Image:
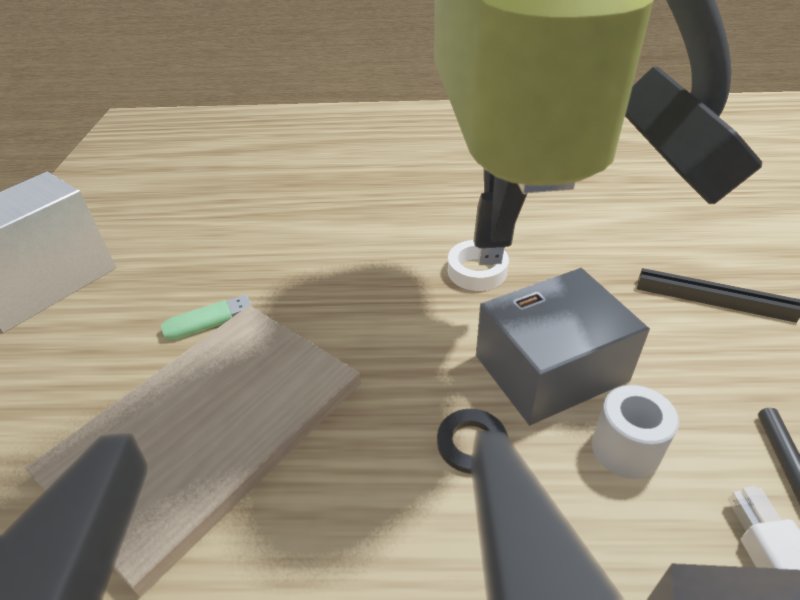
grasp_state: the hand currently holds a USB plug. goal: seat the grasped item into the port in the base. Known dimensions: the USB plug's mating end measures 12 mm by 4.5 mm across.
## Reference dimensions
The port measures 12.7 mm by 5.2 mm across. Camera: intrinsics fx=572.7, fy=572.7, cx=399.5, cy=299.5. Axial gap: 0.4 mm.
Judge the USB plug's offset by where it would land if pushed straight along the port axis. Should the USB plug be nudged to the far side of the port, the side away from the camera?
No

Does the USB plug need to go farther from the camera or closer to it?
Closer to the camera, by 24.7 mm.

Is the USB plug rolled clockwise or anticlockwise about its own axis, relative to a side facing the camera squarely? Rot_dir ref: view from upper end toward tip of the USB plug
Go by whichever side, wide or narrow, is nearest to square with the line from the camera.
anticlockwise

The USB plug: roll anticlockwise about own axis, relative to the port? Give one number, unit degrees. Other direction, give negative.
-19

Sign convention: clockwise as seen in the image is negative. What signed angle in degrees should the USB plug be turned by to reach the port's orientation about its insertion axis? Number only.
19

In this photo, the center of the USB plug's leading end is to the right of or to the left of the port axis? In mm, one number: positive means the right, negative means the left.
-21.4

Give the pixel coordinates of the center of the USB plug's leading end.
[489, 262]

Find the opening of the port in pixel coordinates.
[529, 300]

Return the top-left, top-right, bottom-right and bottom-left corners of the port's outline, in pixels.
[514, 301], [537, 293], [543, 299], [521, 308]

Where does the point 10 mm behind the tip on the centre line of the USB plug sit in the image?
[491, 246]

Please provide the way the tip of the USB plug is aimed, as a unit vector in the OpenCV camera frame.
[-0.01, 0.74, 0.67]

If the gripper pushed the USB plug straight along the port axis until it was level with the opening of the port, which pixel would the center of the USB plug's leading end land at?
[489, 263]

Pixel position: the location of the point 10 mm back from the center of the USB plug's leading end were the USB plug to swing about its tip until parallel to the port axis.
[491, 246]
